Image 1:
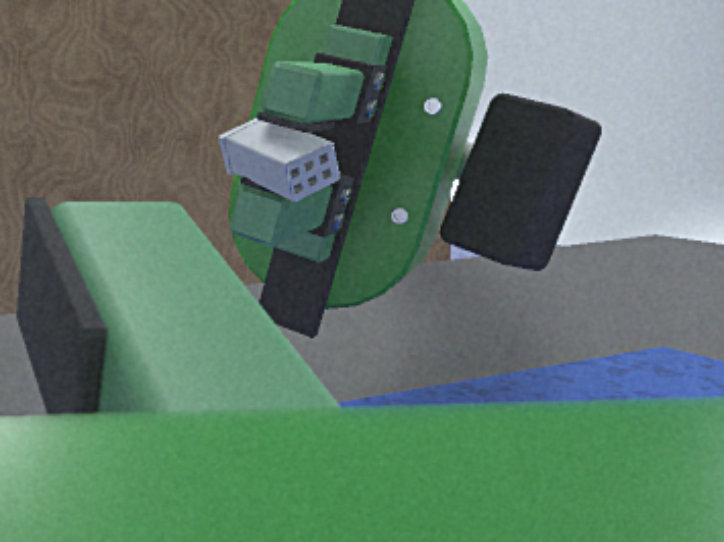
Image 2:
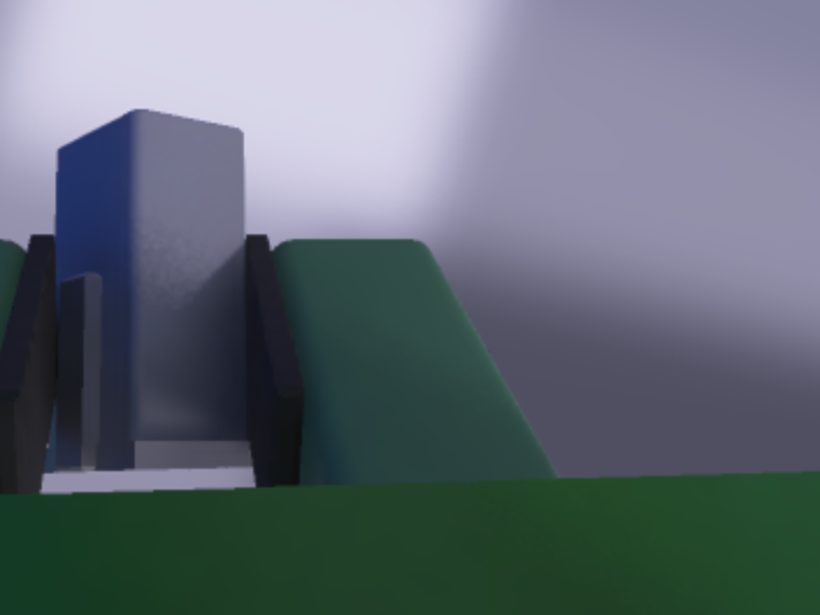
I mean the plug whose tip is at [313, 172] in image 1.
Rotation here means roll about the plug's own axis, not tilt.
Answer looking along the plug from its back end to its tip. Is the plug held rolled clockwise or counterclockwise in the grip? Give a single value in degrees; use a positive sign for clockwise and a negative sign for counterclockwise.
31

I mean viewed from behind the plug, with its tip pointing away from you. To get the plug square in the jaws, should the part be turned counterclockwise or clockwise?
counterclockwise
